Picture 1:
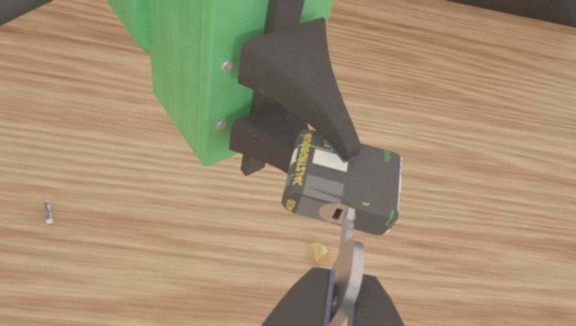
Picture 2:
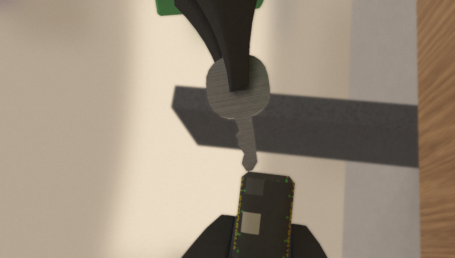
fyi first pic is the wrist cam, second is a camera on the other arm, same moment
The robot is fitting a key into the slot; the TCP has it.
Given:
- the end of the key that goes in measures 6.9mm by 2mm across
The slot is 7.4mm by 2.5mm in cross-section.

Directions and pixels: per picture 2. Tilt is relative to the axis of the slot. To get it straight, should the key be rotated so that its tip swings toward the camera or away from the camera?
Toward the camera
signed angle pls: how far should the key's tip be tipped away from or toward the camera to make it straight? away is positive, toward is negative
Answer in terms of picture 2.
-2°
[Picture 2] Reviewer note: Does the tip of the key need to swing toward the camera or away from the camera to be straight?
The tip needs to swing 2° toward the camera.
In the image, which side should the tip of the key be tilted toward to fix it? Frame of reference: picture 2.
Left
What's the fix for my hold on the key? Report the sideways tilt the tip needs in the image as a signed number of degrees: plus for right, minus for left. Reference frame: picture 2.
-14°
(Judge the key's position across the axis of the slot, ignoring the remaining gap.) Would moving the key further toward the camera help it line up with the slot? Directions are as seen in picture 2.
Yes
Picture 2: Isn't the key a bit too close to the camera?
No
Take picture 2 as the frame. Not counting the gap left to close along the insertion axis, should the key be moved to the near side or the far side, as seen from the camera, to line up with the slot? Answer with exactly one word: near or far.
near
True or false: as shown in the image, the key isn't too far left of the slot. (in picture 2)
False
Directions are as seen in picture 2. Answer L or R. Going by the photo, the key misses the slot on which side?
L
